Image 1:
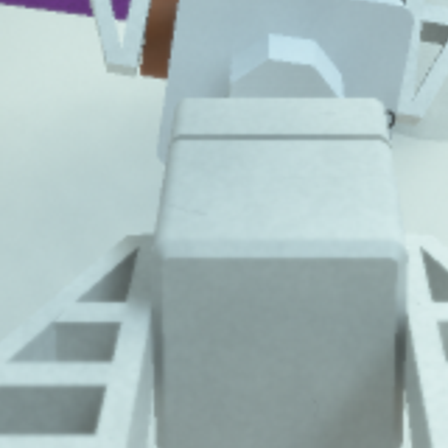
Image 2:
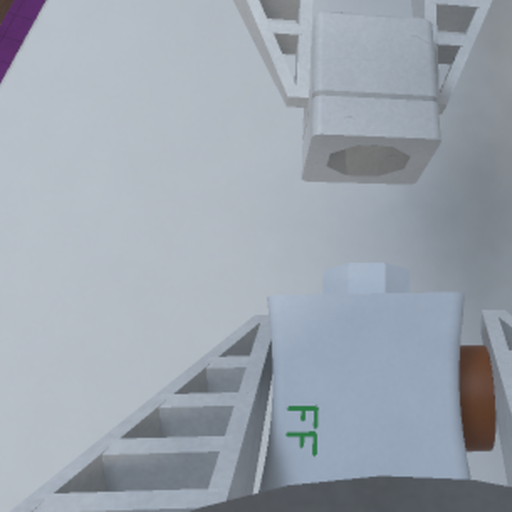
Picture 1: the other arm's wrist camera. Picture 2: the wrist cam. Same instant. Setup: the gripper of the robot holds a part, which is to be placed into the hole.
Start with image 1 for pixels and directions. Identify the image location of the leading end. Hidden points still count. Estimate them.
x=282, y=111

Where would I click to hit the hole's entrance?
x=279, y=191

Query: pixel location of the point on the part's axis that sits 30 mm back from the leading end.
x=286, y=4

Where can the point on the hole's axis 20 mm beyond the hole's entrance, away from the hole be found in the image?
x=279, y=93

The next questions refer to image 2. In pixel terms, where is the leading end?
x=366, y=272

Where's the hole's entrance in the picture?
x=368, y=161

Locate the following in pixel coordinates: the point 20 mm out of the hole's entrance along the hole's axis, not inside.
x=370, y=280

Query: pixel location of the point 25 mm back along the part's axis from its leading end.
x=366, y=452

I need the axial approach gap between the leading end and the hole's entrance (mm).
18.4 mm

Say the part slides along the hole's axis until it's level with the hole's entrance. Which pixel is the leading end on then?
x=364, y=164

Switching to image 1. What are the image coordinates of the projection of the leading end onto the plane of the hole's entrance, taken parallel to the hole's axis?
x=283, y=204

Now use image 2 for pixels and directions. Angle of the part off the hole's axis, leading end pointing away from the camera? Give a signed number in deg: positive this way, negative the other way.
-1

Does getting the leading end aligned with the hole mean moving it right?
Yes

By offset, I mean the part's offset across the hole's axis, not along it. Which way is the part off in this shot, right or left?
It's off to the left.

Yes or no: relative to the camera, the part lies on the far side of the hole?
Yes

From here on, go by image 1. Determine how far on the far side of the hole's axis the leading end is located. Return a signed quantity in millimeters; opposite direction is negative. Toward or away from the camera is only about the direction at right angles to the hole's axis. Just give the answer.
1.5

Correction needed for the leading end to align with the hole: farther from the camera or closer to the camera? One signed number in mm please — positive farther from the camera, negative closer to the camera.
-1.5
